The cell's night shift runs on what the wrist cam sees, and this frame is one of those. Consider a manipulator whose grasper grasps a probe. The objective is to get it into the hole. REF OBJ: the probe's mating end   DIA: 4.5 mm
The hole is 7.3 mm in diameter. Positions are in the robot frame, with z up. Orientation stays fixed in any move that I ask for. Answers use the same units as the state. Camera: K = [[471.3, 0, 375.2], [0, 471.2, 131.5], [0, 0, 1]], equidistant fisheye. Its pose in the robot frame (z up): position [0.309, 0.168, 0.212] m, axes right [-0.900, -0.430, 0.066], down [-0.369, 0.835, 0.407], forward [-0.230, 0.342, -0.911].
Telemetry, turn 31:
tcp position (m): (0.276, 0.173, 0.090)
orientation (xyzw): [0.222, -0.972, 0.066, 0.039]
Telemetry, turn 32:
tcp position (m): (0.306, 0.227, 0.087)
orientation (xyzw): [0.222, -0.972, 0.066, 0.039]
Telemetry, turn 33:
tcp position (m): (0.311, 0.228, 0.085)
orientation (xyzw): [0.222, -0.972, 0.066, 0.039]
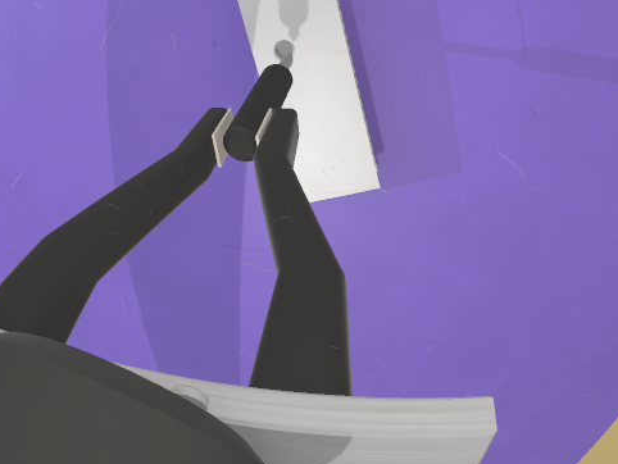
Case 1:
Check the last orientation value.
[0.222, -0.972, 0.066, 0.039]
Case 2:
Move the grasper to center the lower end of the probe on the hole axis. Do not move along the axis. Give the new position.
(0.314, 0.230, 0.085)
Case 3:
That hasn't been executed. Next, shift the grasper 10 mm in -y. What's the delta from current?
(0.000, -0.010, 0.000)
